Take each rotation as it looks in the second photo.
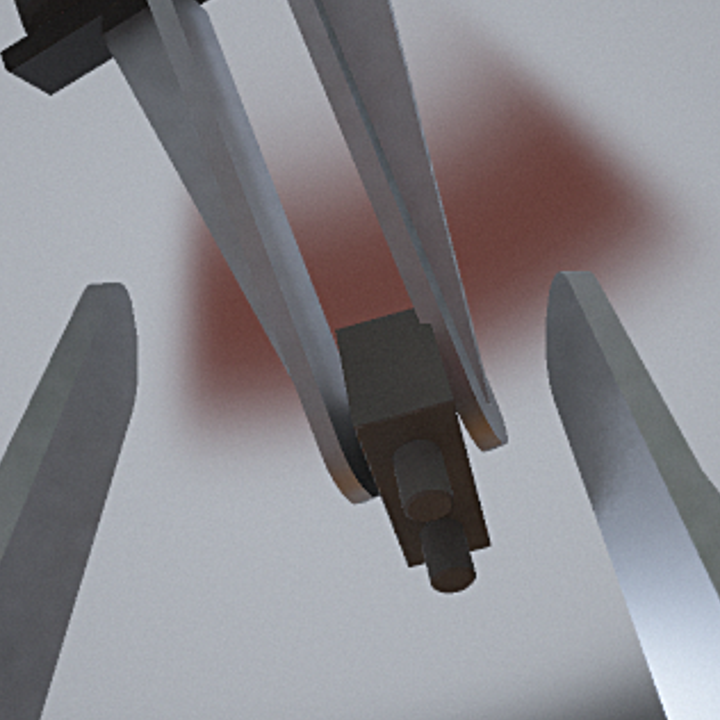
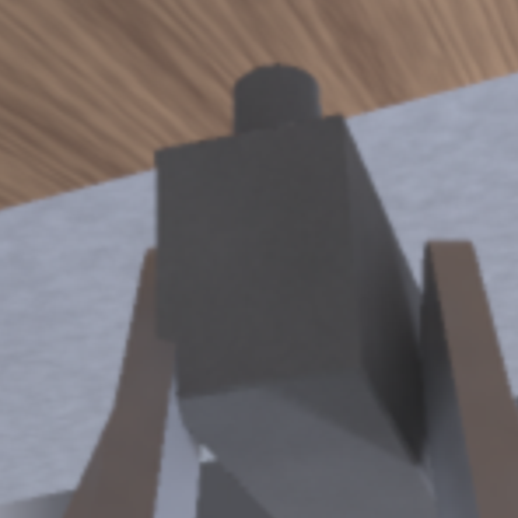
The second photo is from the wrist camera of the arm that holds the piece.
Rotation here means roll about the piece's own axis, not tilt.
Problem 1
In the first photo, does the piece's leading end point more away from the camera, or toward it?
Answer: Toward
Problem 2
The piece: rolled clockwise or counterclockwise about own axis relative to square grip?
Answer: Counterclockwise
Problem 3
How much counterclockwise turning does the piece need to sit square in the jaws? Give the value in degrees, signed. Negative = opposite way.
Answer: -14
